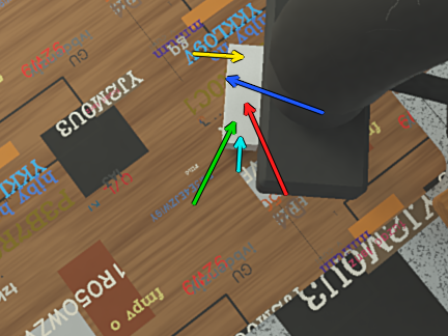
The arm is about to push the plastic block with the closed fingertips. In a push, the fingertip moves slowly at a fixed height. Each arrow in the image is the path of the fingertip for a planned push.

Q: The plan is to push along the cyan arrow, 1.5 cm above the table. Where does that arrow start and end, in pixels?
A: From [238, 170] to [240, 138]

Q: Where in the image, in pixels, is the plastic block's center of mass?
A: [242, 97]

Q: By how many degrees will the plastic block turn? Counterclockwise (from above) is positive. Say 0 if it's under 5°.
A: 0
